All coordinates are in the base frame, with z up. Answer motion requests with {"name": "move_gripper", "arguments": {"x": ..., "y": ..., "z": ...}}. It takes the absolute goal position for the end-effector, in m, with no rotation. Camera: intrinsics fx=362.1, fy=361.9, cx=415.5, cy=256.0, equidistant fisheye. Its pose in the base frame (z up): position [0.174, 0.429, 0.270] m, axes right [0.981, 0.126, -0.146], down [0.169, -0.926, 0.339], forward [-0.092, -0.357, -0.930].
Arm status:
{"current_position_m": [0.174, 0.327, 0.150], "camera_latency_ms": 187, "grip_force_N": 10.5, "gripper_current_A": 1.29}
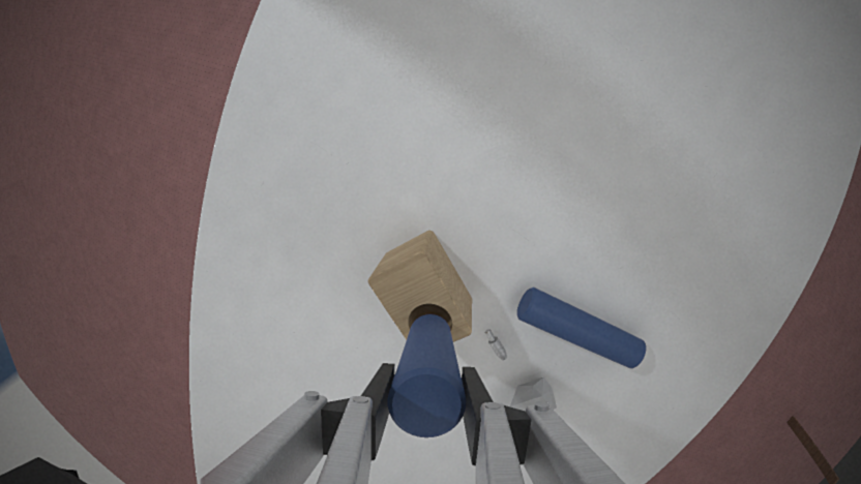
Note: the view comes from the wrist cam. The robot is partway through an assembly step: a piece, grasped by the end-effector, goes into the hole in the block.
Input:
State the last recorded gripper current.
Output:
1.29 A

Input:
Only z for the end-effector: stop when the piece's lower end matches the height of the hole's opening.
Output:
{"name": "move_gripper", "arguments": {"x": 0.174, "y": 0.327, "z": 0.144}}

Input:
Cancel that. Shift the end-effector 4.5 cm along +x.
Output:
{"name": "move_gripper", "arguments": {"x": 0.219, "y": 0.327, "z": 0.150}}
